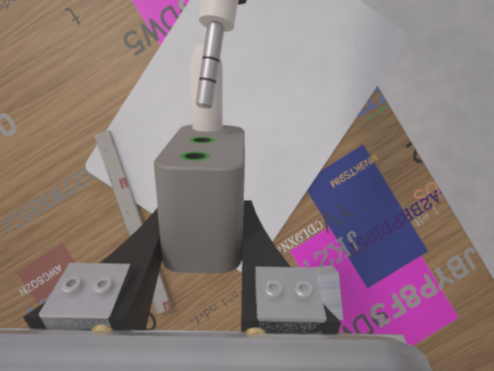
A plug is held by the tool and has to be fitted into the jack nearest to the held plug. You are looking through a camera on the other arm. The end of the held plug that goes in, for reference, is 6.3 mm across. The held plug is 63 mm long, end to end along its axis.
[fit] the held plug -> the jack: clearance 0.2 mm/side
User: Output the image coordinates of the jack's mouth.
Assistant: (202, 139)
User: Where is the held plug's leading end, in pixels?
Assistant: (203, 107)
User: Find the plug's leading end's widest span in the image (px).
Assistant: 12
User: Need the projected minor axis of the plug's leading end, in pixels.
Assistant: 2
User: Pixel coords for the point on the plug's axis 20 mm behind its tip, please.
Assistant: (212, 52)
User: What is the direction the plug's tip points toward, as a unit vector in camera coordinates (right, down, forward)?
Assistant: [-0.16, 0.98, 0.08]
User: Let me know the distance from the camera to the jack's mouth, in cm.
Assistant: 12.0 cm
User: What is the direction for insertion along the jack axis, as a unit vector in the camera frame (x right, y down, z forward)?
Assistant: [-0.03, 0.92, 0.40]
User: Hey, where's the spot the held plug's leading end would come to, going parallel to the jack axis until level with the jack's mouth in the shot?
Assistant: (204, 138)
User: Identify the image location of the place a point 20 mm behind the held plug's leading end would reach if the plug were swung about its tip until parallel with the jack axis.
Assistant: (202, 48)
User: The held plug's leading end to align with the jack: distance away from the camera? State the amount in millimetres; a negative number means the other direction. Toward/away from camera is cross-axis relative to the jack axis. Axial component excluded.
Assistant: -2
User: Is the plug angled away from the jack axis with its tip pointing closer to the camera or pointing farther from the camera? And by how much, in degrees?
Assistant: 18 degrees closer
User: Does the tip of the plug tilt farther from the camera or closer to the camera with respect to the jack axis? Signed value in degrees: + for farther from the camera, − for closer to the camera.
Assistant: -18
